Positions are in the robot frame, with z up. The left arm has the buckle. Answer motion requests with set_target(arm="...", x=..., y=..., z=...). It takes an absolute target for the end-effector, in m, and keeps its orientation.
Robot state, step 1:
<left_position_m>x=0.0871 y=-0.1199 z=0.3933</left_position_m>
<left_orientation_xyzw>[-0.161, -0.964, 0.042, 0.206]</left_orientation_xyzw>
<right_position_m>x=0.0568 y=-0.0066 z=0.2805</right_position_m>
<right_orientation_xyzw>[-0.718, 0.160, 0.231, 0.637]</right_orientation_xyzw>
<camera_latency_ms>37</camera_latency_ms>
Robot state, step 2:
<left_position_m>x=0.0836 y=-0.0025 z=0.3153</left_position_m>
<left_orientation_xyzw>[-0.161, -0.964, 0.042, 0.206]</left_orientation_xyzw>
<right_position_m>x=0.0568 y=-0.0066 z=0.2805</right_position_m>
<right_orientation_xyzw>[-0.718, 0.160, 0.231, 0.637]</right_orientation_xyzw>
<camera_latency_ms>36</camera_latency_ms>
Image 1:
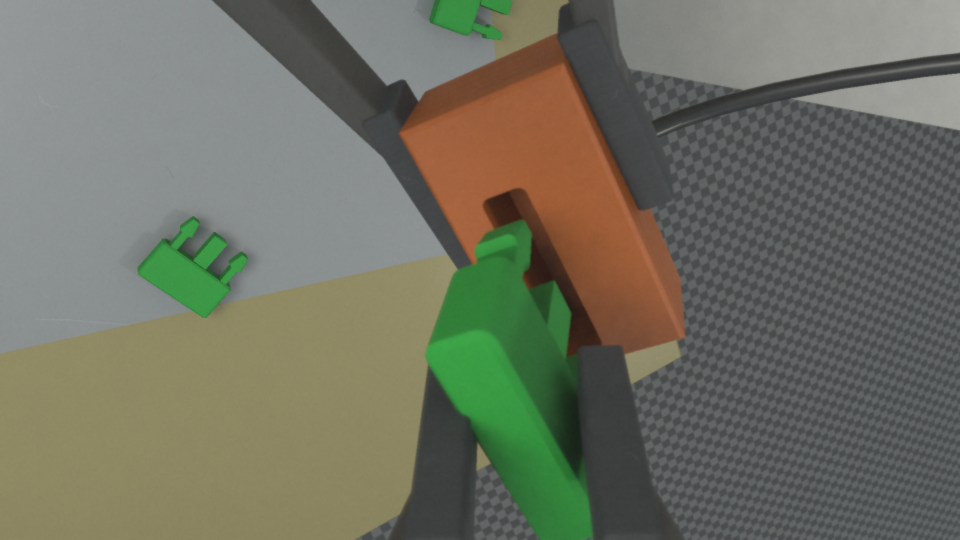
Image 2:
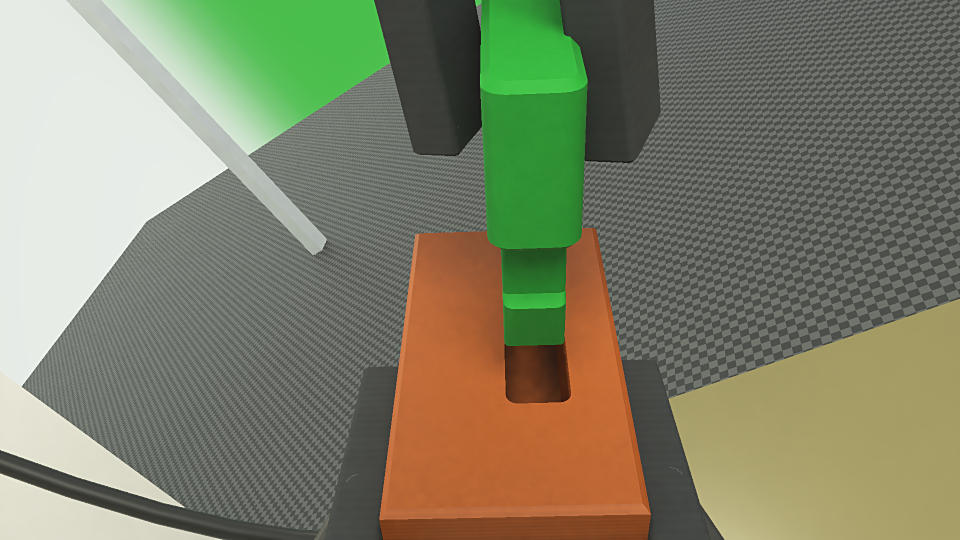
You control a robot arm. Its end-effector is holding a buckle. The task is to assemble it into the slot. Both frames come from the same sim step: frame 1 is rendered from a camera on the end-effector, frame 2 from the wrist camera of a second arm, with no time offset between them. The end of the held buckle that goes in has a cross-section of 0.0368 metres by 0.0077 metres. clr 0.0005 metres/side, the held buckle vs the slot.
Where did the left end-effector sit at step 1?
x=0.0871 y=-0.1199 z=0.3933
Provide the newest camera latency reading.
36 ms
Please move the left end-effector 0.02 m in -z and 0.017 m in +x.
set_target(arm="left", x=0.1006, y=-0.0025, z=0.2953)
